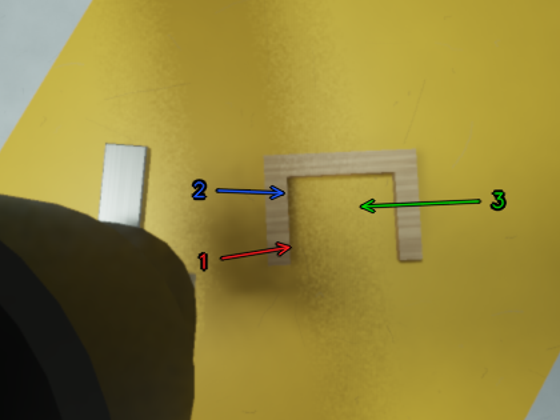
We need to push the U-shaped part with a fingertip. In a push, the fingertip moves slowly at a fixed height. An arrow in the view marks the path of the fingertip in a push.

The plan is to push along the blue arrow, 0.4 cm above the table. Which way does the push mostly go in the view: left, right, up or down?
right

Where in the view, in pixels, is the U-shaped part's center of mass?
(341, 193)

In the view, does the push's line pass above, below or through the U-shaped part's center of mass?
Through it

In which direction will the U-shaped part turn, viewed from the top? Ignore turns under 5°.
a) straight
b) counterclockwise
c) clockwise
a
